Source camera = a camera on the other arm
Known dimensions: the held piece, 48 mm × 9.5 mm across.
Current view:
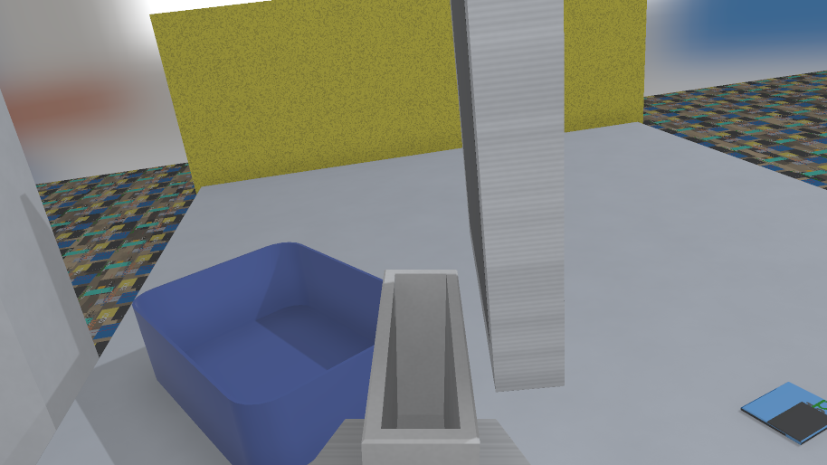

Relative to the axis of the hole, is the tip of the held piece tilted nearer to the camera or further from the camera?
further
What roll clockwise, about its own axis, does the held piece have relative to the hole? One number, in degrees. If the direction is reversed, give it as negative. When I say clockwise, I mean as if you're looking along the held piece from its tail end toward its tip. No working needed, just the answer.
0
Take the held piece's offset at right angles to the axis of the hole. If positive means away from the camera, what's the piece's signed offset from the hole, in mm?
+4 mm
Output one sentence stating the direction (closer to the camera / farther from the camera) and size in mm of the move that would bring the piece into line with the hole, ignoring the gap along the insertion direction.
Move it 4 mm closer to the camera.
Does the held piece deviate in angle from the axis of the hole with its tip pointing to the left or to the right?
right
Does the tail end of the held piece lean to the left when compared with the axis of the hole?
yes
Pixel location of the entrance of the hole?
(420, 334)
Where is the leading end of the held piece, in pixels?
(507, 296)
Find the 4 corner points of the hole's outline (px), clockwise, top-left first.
(395, 273), (446, 273), (460, 428), (380, 428)
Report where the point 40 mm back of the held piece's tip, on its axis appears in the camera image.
(494, 62)
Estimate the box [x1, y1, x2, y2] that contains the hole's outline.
[380, 273, 460, 428]
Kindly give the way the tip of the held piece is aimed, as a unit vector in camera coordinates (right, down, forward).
[0.11, 0.87, 0.47]
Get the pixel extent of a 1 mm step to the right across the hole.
5.8
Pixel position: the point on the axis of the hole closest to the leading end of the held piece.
(420, 303)
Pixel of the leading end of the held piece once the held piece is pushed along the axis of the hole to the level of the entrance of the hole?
(505, 326)
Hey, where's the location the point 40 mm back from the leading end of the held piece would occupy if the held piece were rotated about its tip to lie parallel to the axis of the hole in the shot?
(522, 56)
